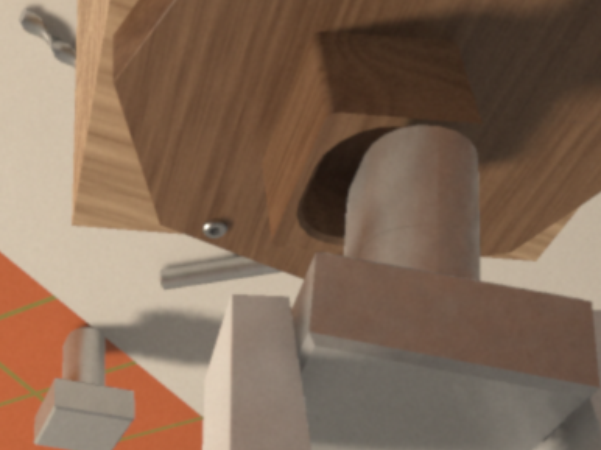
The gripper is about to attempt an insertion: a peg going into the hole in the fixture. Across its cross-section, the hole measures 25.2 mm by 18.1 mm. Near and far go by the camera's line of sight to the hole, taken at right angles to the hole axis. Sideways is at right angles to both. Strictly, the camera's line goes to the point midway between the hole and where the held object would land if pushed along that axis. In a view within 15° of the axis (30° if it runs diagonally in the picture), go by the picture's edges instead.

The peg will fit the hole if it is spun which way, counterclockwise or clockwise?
clockwise

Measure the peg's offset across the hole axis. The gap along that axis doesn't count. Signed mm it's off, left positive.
-5.9 mm

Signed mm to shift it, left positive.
5.9 mm

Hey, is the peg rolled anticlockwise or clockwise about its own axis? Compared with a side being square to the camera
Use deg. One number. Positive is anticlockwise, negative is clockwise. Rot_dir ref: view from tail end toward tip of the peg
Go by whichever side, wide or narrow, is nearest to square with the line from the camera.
-18

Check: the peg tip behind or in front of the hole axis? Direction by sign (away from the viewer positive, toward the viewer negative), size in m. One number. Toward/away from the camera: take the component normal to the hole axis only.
-0.0066

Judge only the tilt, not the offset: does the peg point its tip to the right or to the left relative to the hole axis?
right
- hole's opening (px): (369, 190)
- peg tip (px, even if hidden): (410, 175)
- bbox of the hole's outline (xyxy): [303, 130, 441, 241]
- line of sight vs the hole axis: 49 degrees
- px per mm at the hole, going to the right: 6.9
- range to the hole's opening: 16.5 cm
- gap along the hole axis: 0.0049 m
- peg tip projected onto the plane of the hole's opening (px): (404, 151)
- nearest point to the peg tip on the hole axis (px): (374, 213)
